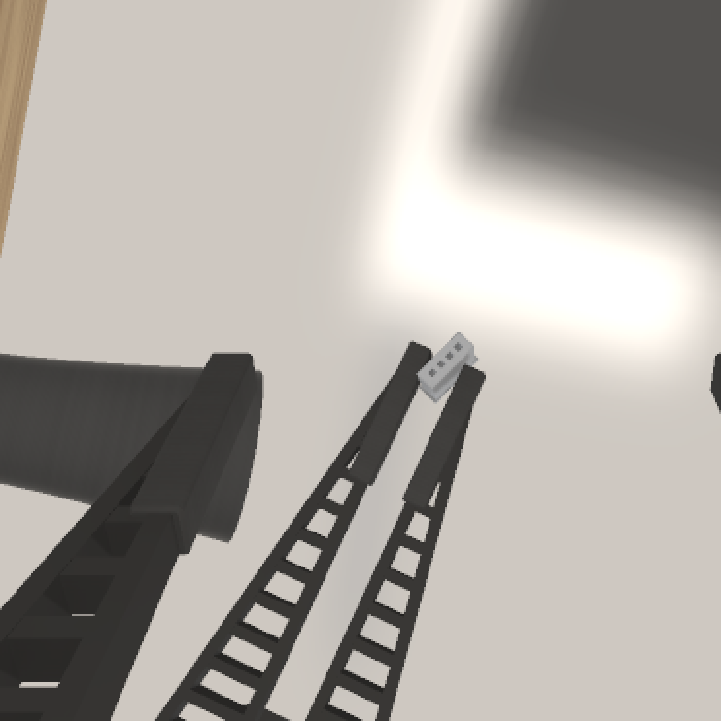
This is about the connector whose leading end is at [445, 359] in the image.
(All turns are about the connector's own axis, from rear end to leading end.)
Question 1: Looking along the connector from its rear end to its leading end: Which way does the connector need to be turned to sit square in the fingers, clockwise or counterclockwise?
clockwise
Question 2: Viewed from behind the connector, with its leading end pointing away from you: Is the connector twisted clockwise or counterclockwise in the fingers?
counterclockwise
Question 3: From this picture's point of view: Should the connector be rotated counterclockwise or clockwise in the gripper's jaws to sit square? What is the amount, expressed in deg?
19.9 degrees counterclockwise
